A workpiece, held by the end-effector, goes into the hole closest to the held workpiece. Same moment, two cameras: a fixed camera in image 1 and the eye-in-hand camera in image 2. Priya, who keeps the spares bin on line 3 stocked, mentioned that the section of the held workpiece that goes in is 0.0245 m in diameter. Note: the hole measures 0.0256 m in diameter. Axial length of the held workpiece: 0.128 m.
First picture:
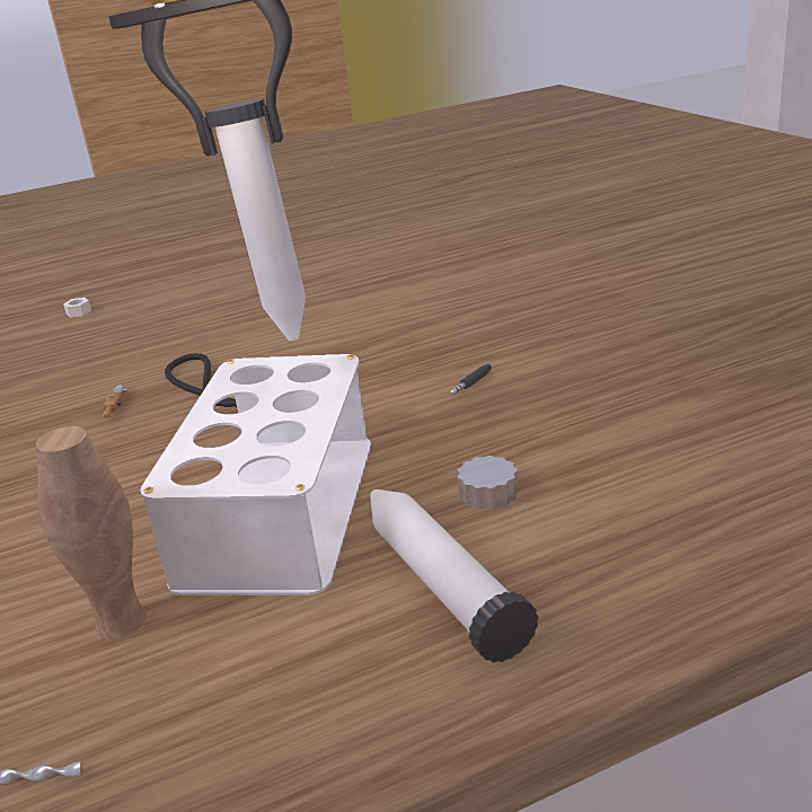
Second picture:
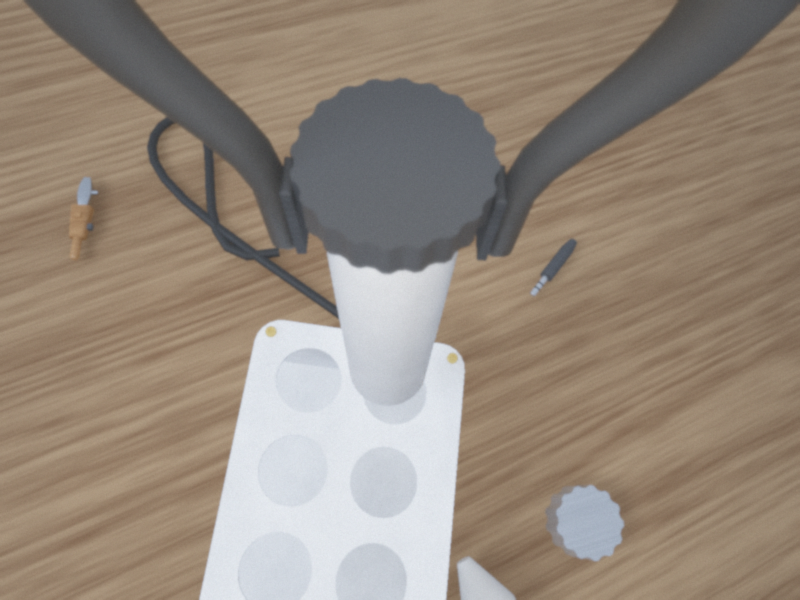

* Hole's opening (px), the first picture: x=309, y=372
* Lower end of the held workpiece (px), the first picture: x=293, y=338
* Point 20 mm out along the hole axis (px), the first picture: x=303, y=340
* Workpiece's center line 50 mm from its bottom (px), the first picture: x=271, y=252
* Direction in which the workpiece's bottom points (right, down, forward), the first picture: [0.19, 0.90, 0.39]
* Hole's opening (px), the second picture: x=394, y=391
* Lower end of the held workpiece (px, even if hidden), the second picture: x=387, y=385
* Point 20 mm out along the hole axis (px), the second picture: x=401, y=382
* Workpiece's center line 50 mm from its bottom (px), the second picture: x=389, y=338
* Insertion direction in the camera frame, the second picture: [-0.12, 0.32, 0.94]
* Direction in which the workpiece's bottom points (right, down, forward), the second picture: [-0.03, 0.40, 0.92]
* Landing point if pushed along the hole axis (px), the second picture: x=381, y=395
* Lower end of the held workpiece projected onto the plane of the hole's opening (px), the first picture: x=299, y=374
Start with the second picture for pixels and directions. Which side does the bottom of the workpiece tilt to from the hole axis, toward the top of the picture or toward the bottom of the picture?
Down
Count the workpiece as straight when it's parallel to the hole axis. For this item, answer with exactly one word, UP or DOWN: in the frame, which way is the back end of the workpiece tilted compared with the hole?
UP
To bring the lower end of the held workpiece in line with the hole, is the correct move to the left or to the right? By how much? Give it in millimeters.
Right, 5.2 mm
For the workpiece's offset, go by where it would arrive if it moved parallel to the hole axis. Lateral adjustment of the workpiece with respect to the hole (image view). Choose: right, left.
Right
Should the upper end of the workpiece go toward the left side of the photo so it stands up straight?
No
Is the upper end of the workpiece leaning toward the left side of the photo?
Yes
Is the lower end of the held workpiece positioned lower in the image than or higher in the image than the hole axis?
Lower
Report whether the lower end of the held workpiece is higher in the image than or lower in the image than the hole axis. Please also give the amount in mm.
Lower, 1.6 mm
